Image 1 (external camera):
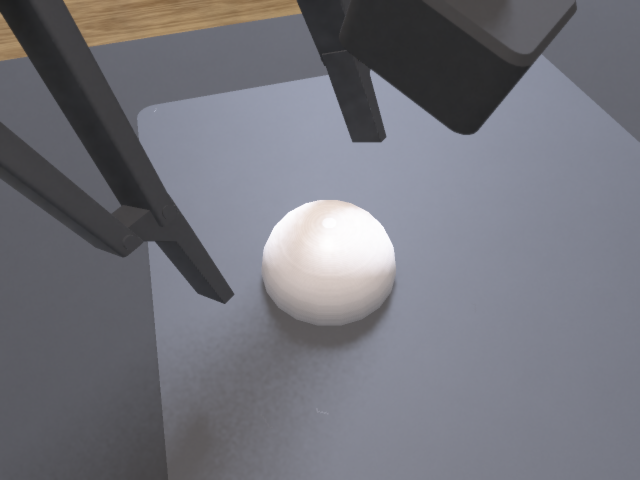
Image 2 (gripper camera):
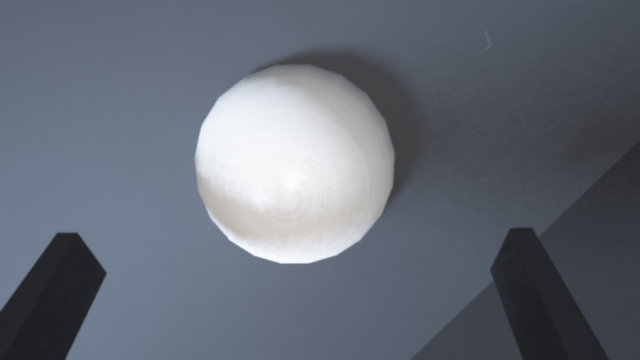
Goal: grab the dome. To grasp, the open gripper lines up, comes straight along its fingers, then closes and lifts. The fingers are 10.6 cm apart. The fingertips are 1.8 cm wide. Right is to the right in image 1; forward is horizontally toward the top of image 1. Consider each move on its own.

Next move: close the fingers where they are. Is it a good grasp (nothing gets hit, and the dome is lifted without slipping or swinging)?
No.

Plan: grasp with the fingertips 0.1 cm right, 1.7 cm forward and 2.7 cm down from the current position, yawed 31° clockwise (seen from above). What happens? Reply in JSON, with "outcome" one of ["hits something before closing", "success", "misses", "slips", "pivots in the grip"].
{"outcome": "slips"}
